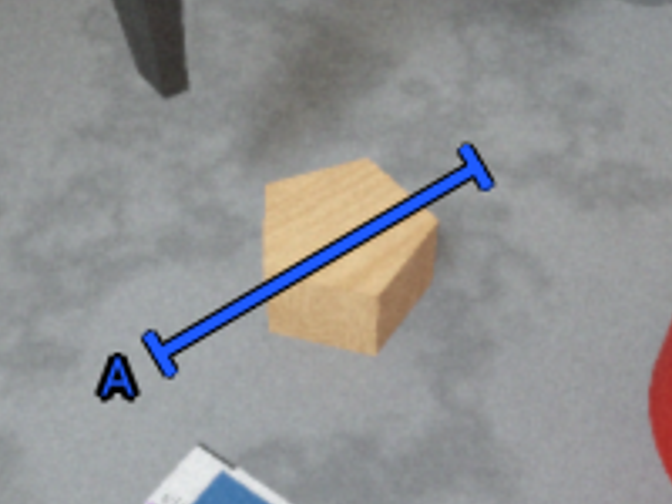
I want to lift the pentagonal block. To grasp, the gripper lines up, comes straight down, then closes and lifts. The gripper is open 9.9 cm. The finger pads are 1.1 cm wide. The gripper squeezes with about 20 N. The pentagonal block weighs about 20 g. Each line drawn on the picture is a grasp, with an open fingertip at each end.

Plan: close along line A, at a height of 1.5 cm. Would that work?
Yes
